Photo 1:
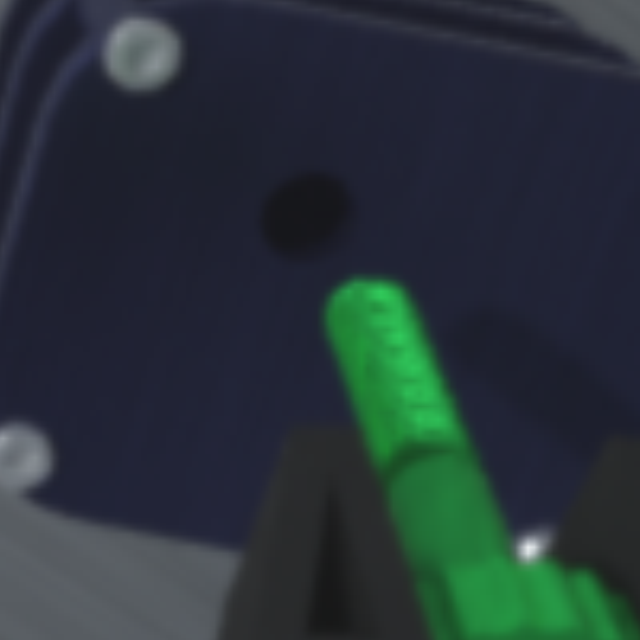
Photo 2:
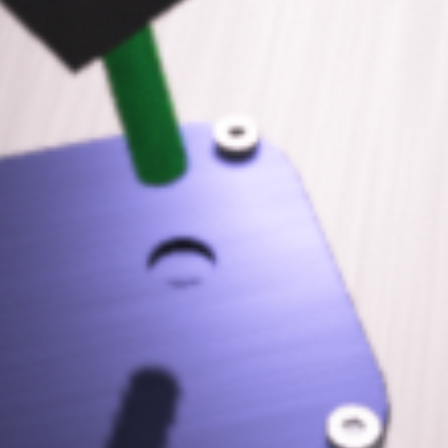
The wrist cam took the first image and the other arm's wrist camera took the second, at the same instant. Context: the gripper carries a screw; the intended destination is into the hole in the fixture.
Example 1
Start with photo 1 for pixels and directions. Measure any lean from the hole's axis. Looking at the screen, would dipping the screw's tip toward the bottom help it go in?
Yes
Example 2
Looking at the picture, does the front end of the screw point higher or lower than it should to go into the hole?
higher
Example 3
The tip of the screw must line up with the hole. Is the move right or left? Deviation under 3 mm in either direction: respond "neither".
neither
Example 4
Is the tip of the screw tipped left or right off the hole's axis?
right
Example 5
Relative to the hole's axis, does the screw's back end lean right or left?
left
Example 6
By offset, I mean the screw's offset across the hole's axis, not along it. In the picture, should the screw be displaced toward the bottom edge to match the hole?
No
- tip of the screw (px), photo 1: (369, 313)
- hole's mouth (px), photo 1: (309, 218)
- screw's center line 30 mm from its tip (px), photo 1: (473, 589)
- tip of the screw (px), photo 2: (163, 169)
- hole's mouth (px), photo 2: (182, 261)
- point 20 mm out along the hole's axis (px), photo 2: (175, 122)
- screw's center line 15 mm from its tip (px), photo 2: (130, 56)
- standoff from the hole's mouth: 14 mm
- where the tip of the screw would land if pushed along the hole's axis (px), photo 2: (168, 267)
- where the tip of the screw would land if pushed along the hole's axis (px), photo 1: (310, 238)
